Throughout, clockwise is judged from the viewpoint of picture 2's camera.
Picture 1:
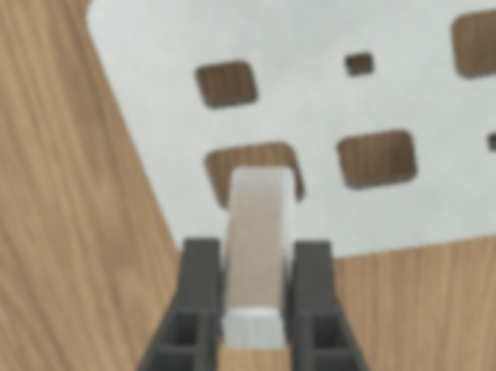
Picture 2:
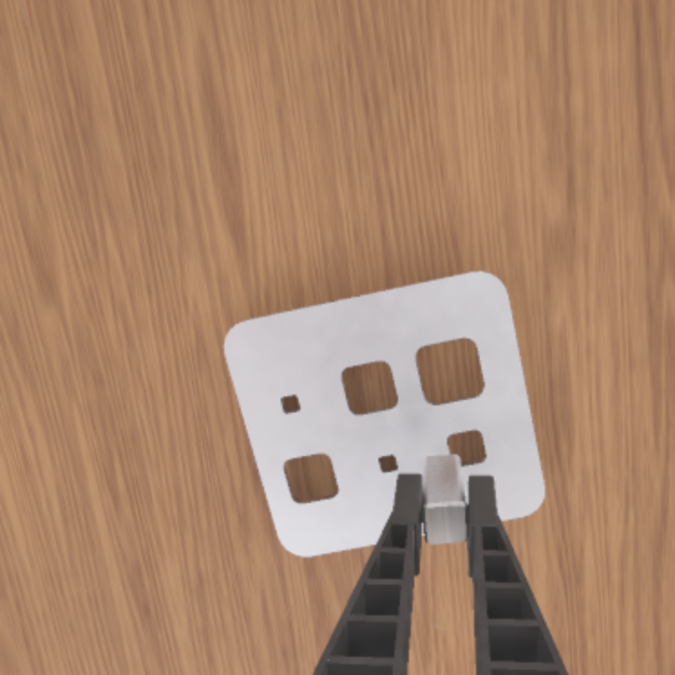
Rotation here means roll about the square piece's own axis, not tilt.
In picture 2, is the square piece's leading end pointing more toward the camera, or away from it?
away

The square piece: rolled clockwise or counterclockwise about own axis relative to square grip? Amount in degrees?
counterclockwise, 5 deg
